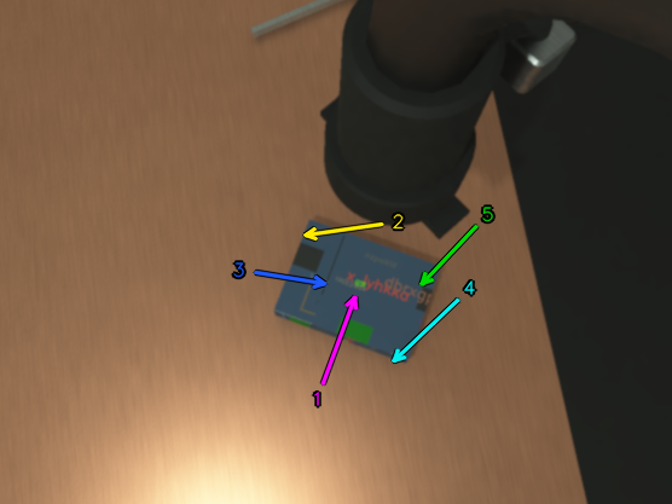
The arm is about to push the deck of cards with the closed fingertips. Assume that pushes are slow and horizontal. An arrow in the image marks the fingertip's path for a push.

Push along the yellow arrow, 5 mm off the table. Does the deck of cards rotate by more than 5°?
Yes

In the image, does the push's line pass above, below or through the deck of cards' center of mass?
Above it

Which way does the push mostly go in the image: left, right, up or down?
left

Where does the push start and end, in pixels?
From (381, 224) to (305, 235)
